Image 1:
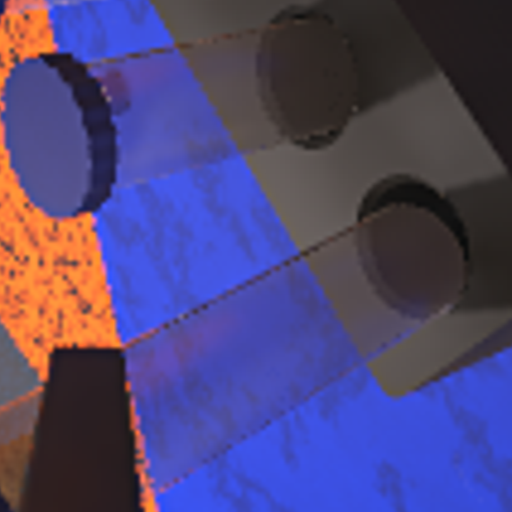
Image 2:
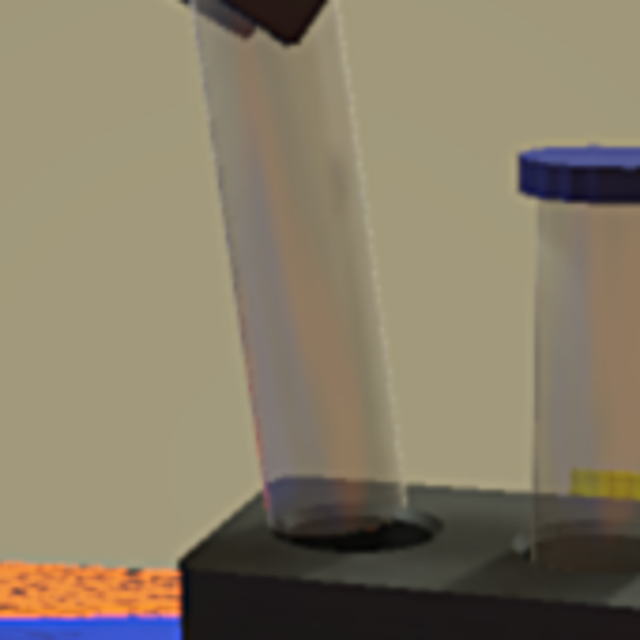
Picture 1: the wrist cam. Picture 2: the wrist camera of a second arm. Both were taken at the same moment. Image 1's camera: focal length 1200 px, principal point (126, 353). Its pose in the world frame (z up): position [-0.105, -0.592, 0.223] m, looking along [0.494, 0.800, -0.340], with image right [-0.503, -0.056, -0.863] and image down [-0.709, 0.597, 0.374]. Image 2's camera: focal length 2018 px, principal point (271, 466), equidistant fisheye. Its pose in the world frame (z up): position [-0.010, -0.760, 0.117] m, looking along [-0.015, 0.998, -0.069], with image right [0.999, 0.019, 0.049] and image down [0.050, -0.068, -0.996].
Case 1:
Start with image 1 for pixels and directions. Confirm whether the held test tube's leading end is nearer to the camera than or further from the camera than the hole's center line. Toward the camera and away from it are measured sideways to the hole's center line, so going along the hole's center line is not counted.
Nearer
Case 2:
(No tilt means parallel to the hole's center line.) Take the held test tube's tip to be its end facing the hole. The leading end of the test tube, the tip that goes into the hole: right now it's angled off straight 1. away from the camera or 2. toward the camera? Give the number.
1
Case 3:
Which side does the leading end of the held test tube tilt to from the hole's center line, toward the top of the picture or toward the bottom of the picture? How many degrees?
Up, 6 degrees
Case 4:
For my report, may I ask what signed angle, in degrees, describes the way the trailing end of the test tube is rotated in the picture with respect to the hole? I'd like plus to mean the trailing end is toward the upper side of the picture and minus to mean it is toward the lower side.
-6°
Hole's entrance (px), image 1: (410, 247)
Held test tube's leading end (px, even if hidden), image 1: (416, 259)
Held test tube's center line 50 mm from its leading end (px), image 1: (247, 356)
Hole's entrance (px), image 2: (357, 526)
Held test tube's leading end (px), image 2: (338, 518)
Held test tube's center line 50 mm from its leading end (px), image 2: (297, 231)
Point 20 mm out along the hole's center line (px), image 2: (357, 413)
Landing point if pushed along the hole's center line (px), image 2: (338, 527)
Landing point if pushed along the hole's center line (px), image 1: (421, 258)
